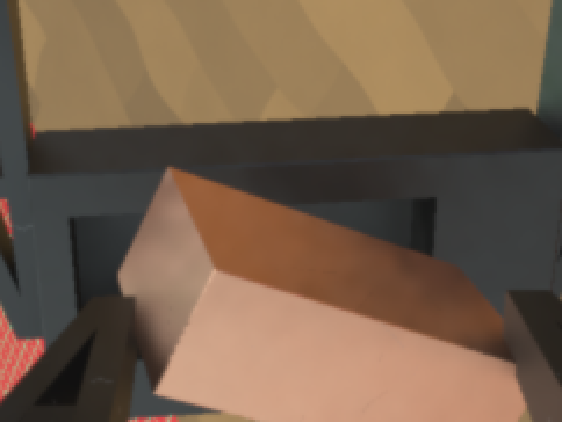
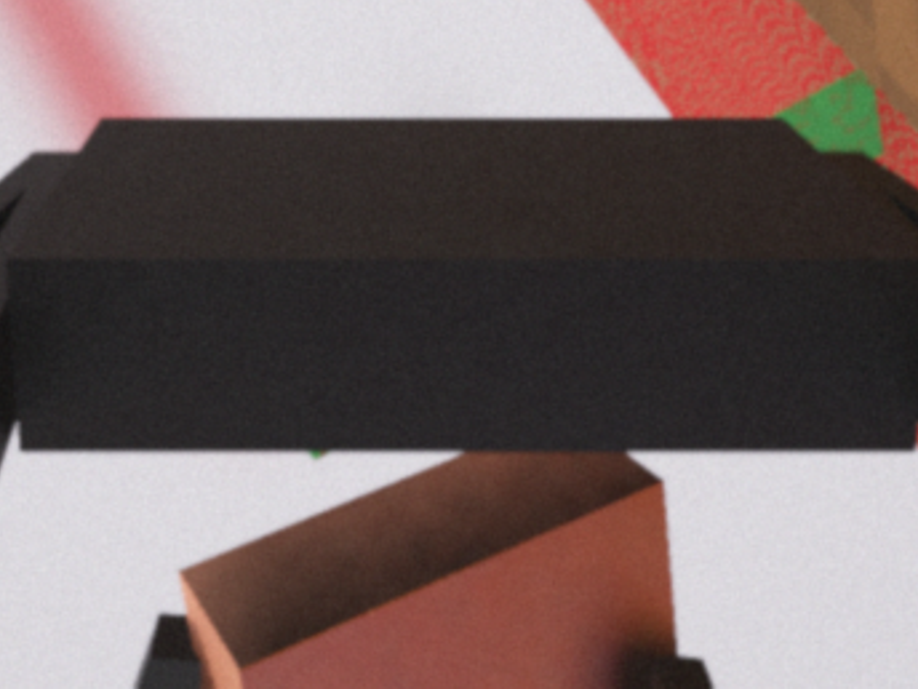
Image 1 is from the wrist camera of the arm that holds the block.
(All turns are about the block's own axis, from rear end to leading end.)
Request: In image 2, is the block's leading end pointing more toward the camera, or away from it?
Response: Toward
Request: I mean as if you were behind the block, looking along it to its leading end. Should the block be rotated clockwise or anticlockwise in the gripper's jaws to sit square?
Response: Anticlockwise
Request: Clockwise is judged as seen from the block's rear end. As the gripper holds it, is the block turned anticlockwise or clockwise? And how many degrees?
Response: 27° clockwise
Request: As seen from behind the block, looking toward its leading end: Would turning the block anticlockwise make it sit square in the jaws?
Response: Yes
